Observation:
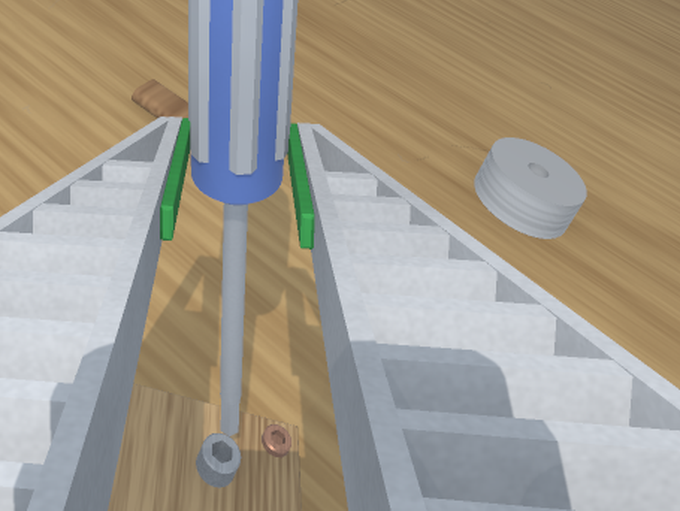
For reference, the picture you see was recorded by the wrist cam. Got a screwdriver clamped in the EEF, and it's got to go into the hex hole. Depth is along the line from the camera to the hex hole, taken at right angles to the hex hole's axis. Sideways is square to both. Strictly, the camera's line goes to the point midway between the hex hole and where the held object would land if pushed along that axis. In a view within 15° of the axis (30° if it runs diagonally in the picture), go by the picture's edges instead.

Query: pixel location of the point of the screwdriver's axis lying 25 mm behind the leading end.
(231, 343)
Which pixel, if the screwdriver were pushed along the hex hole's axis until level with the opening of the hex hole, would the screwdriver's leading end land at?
(223, 440)
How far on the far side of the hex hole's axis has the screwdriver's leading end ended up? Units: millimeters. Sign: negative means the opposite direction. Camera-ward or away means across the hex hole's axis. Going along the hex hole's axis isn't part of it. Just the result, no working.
2.5
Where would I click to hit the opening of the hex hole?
(222, 451)
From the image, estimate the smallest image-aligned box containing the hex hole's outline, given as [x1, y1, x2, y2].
[212, 440, 232, 463]
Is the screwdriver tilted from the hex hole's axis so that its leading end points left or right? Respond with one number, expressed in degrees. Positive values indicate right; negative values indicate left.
14
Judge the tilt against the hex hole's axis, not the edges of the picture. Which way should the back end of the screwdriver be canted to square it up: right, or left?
It should be canted right.
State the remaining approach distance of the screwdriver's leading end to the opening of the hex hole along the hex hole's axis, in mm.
4.4 mm
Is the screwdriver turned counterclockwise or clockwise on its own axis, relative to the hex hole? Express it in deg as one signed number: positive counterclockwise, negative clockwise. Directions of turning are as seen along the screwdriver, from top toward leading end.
0
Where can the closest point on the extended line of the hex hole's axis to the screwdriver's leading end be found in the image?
(228, 438)
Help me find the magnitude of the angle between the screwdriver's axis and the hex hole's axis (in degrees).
15
